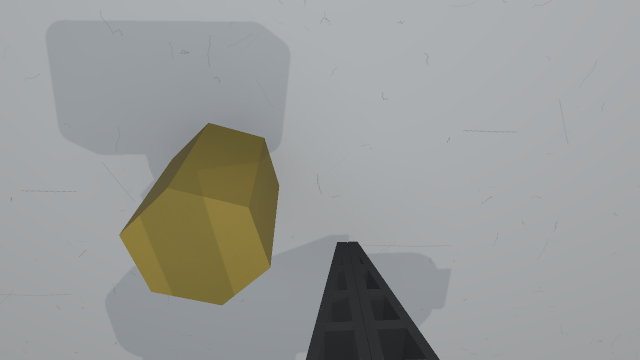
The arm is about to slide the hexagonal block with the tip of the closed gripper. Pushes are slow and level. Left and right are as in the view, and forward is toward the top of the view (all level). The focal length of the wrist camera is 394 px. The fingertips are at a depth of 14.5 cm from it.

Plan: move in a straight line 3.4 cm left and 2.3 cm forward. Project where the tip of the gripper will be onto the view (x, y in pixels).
(249, 198)

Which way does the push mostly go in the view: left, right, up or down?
left

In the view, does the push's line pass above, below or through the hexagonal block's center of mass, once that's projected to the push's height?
Through it

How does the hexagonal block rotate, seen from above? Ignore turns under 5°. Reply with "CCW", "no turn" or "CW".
no turn
